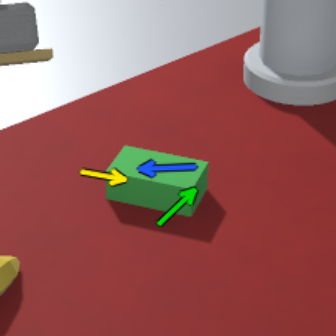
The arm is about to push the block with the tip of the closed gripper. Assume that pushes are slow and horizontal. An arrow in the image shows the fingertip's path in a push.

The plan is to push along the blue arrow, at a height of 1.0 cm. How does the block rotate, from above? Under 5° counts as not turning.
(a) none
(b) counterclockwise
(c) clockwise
b
